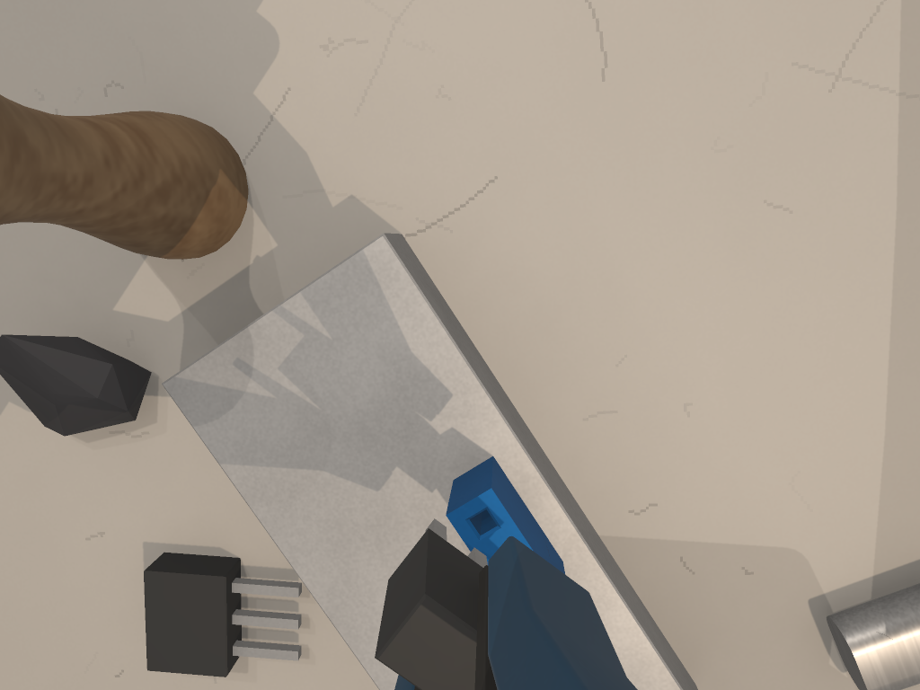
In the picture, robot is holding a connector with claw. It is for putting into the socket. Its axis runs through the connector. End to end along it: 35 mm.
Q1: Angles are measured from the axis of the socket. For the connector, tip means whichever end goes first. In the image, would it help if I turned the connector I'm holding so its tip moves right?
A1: Yes
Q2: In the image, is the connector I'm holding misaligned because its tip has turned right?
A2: No
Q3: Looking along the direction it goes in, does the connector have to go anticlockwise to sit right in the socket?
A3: No
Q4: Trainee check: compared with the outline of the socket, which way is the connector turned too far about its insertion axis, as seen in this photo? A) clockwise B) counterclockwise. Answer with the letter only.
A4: B
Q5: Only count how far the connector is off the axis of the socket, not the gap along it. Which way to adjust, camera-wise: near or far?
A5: Far.
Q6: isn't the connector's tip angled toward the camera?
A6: no
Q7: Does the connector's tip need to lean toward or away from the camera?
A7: It needs to lean toward the camera.
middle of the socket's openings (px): [508, 562]
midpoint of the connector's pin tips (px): [475, 557]
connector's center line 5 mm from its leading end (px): [477, 571]
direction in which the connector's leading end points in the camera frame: [-0.03, -0.10, 0.99]
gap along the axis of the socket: 5.7 mm
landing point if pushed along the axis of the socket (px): [477, 541]
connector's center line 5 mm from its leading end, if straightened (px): [474, 572]
